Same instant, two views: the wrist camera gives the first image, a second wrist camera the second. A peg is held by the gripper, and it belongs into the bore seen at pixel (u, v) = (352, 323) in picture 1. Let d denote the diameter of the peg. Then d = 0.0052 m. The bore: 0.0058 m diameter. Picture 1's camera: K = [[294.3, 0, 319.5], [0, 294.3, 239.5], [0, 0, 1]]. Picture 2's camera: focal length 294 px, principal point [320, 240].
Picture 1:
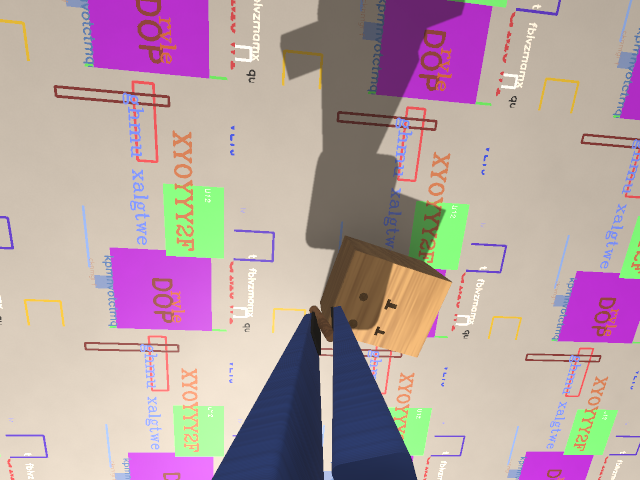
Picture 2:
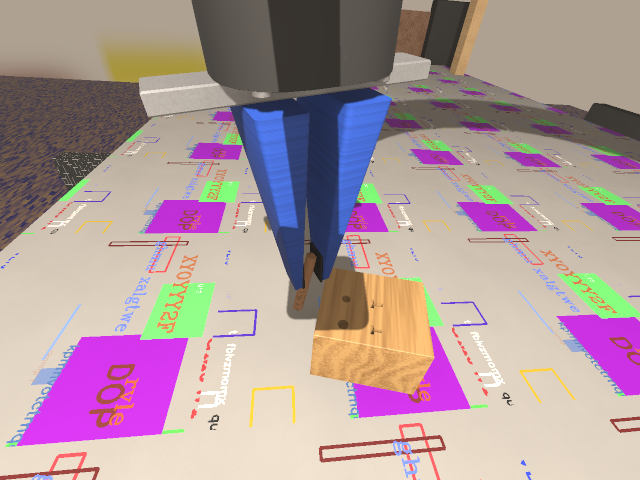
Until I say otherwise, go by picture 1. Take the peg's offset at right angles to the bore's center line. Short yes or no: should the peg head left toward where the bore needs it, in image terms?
No

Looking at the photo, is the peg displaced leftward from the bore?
Yes

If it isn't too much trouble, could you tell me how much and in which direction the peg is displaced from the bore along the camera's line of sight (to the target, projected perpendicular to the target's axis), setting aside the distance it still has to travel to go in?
15.8 mm toward the camera

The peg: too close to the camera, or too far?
Too close

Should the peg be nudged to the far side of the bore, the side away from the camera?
Yes

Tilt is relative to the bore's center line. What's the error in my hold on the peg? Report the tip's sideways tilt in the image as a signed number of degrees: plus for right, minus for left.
-11.7°

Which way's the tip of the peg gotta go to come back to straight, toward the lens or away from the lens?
Toward
